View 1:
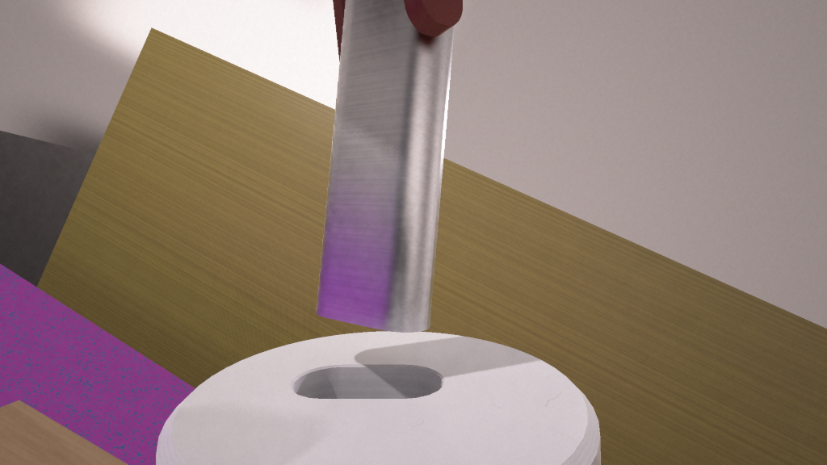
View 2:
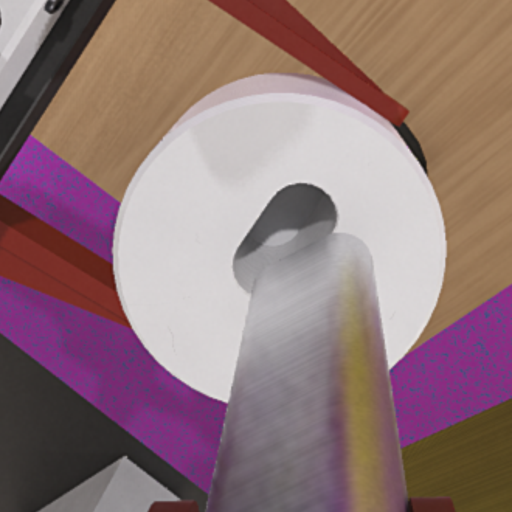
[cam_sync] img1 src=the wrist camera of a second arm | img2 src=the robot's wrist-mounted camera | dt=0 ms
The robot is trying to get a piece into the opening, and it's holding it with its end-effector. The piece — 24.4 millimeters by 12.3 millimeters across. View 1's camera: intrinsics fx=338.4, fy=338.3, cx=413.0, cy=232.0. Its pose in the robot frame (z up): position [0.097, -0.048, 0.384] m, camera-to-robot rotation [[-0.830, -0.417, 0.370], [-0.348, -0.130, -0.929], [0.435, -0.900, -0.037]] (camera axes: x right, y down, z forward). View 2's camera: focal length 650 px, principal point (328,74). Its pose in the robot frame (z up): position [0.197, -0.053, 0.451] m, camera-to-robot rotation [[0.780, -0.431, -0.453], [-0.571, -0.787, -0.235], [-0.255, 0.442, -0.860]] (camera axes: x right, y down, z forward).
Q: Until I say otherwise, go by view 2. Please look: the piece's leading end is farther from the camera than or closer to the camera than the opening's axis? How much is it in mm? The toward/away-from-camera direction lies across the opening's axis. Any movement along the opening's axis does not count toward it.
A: farther, 3.2 mm
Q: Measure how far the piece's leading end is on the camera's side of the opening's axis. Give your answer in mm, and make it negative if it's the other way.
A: -3.2
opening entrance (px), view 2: (284,242)
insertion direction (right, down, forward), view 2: [-0.05, -0.14, 0.99]
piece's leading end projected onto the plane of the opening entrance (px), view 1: (370,367)
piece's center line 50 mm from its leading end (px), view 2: (303,501)
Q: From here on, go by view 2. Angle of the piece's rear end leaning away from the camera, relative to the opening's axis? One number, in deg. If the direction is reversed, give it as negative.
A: 4
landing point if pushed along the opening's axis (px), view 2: (310,256)
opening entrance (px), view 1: (368,379)
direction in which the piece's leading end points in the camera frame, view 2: [-0.01, -0.21, 0.98]
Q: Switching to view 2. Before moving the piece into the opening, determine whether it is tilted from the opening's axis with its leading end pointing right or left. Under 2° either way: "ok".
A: right
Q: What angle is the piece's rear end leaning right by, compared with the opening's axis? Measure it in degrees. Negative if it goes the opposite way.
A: -3
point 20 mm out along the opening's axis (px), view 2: (282,287)
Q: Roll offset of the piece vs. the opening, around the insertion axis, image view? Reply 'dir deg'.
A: cw 26
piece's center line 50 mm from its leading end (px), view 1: (392,73)
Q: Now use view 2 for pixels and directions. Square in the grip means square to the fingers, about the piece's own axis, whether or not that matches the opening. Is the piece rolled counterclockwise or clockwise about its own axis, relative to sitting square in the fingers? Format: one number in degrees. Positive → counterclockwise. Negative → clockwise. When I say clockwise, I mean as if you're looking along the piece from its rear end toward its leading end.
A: 28
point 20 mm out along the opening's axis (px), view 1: (369,268)
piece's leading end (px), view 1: (371,318)
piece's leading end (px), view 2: (312,277)
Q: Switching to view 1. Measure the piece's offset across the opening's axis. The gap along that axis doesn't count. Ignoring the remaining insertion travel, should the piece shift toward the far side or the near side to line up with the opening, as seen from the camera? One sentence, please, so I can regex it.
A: It should shift toward the near side.
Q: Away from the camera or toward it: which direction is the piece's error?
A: Away from the camera.
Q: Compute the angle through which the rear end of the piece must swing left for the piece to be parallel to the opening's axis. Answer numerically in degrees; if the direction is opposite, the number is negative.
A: 5
